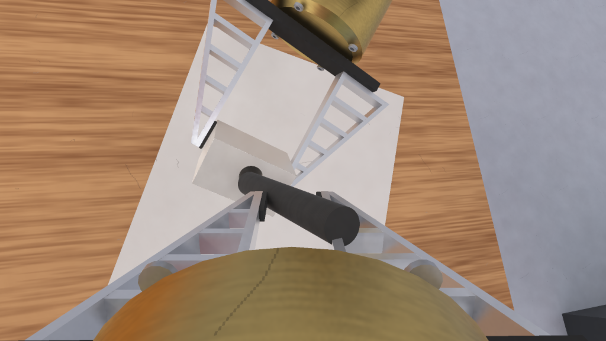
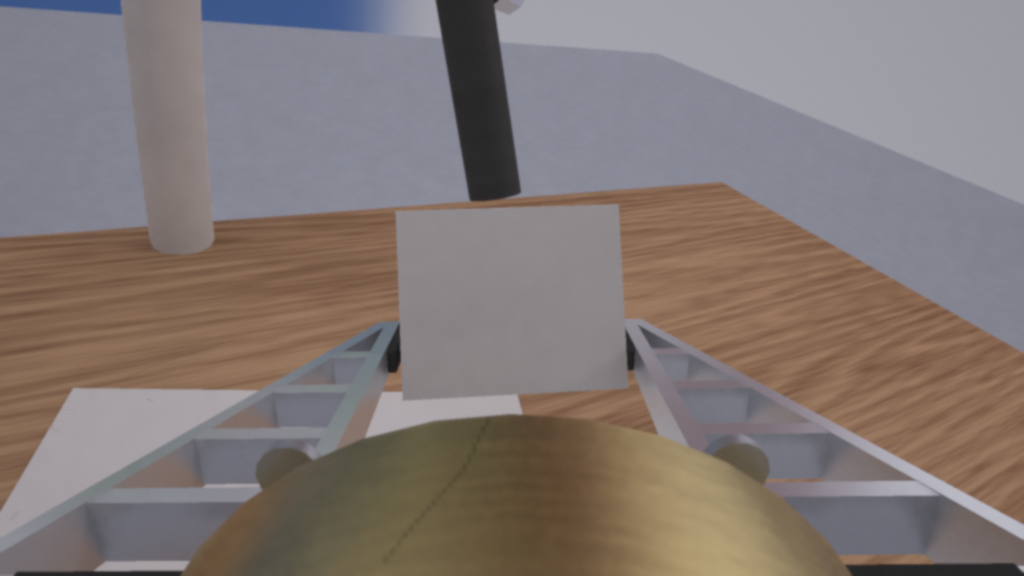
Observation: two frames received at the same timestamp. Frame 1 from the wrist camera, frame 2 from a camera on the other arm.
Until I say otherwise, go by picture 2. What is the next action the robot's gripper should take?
Tilt the grasped round peg's back end 6.4° right and 20.1° to the far side, pivoting on its tip. Move the grasped round peg 1.6 mm to the near side. Then slide it straight in.
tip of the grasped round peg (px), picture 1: (249, 183)
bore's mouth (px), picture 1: (250, 177)
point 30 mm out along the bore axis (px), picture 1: (253, 205)
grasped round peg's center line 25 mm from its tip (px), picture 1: (268, 192)
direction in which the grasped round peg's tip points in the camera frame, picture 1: [-0.43, -0.11, 0.90]
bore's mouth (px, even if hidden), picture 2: (496, 216)
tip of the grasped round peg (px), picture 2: (495, 195)
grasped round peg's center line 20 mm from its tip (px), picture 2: (479, 95)
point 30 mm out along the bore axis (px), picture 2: (489, 72)
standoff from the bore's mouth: 4.6 mm
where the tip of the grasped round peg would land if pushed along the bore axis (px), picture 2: (496, 218)
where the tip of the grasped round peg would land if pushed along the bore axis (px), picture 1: (249, 179)
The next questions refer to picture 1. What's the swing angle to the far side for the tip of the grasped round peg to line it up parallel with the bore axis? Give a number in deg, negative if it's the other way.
-12.8
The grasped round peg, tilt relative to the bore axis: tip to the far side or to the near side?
far side
